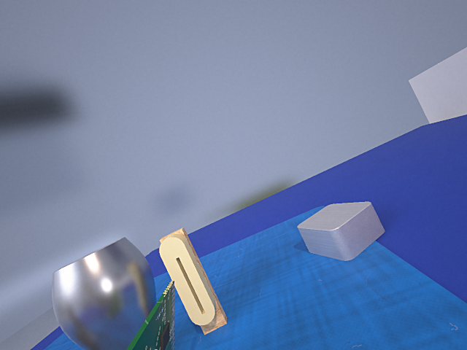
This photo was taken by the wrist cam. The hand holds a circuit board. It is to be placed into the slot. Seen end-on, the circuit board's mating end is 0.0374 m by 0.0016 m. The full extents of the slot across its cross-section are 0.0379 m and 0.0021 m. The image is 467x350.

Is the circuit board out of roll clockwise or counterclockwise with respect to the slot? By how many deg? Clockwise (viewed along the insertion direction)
Clockwise, 26°
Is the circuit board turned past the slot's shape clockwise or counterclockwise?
clockwise
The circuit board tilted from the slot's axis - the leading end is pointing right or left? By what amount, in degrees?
Right, 2°
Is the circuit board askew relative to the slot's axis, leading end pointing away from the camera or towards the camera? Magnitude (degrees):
Towards, 2°
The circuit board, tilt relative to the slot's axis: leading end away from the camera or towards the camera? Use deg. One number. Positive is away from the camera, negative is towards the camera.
-2
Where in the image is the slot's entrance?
(190,285)
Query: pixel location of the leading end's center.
(172,321)
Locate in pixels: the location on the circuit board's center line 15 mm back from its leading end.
(161,347)
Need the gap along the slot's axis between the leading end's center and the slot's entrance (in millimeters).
35 mm
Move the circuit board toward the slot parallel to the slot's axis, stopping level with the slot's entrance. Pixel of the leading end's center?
(186,284)
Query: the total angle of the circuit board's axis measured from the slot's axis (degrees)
3°
